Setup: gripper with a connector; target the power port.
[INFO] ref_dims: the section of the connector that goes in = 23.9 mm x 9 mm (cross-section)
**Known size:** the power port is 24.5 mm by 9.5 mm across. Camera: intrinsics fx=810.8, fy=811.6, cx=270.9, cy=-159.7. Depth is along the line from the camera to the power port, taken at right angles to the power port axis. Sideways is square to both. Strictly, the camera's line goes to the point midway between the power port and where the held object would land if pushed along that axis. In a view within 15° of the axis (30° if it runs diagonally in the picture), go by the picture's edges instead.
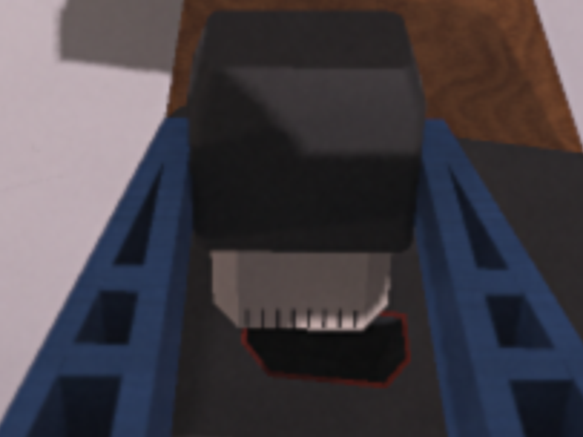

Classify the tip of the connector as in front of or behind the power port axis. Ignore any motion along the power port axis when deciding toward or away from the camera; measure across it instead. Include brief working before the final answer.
Tip at (300, 298), power port at (326, 342)
Gap along the axis ≈ 14.4 mm
Pushed straight in, it lands at (282, 346)
Its miss has a component of 25.8 px toward the viewer
Scale that way ≈ 6.82 px/mm
Offset = 25.8 / 6.82 = 3.8 mm
=> in front
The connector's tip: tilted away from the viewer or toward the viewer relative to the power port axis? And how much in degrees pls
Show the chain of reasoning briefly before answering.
Tip at (300, 298)
30 mm back along its center line: (304, 132)
If it were straight, that would be at (346, 173)
The difference has a component of 21.8 px away from the viewer
At about 6.98 px/mm, that's 21.8 / 6.98 = 3.1 mm
Its rear end leans asin(3.1 / 30) = 6° that way, so its tip points toward the viewer
=> toward, 6°
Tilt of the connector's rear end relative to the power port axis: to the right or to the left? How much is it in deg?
left, 13°
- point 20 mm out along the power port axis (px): (356, 275)
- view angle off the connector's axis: 37°
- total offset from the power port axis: 6.9 mm
